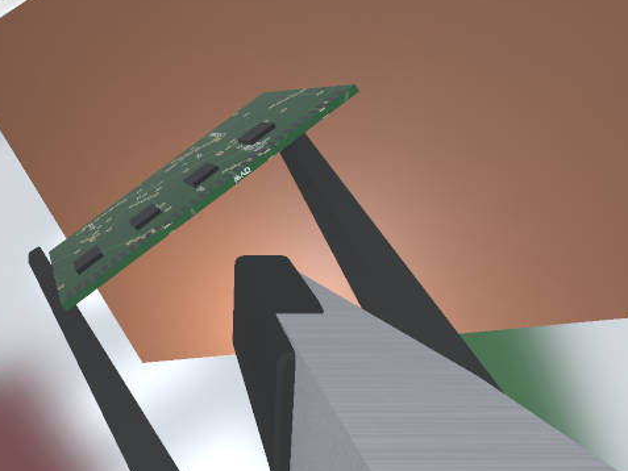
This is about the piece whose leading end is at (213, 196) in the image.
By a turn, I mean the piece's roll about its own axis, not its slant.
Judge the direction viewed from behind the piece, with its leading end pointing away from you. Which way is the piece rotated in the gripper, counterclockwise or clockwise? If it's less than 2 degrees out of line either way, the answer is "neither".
Clockwise

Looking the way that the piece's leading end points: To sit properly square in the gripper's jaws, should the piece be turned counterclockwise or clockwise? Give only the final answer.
Counterclockwise

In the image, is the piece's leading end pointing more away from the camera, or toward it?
Toward

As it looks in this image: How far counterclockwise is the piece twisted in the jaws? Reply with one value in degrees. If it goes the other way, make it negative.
6

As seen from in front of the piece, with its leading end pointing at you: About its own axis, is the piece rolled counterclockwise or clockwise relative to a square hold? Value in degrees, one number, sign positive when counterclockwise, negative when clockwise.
6
